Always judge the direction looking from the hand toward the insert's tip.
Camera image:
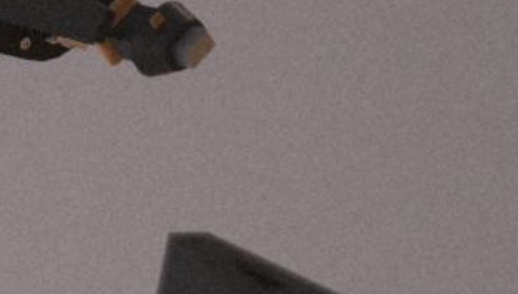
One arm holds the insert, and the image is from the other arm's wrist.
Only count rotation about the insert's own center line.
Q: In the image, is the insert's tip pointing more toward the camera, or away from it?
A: toward
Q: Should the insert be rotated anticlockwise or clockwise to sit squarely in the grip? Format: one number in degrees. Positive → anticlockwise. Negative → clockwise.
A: -30.8
